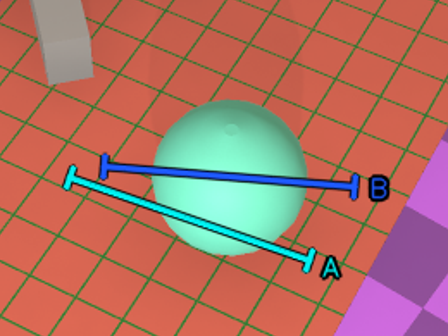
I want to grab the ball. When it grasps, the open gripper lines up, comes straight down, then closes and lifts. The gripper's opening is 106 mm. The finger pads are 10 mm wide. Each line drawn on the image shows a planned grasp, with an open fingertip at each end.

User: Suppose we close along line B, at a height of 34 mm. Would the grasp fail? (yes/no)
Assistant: no
